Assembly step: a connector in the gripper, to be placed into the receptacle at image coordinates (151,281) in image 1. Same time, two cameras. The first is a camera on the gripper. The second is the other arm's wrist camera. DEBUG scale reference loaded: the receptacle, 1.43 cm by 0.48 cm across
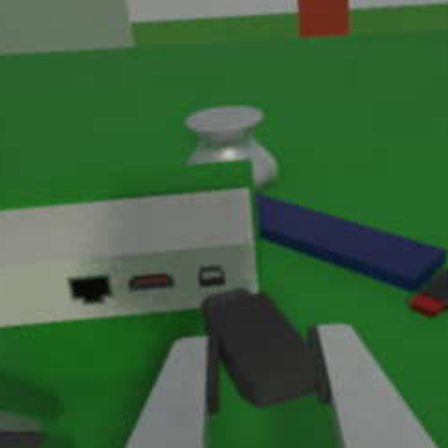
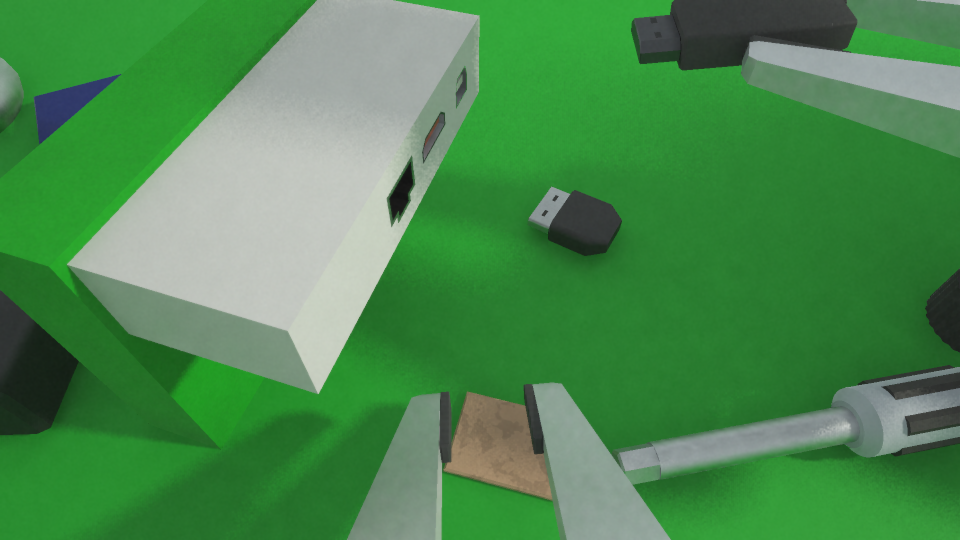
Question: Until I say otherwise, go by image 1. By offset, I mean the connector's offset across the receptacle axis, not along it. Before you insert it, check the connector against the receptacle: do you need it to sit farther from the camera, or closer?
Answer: Farther
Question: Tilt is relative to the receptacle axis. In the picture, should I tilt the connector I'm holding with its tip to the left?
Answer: No
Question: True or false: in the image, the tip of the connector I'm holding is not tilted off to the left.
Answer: False
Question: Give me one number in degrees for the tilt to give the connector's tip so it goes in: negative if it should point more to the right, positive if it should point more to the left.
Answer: -15°
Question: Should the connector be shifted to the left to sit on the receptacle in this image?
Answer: Yes
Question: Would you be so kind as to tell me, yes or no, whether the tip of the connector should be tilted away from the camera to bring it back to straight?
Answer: No
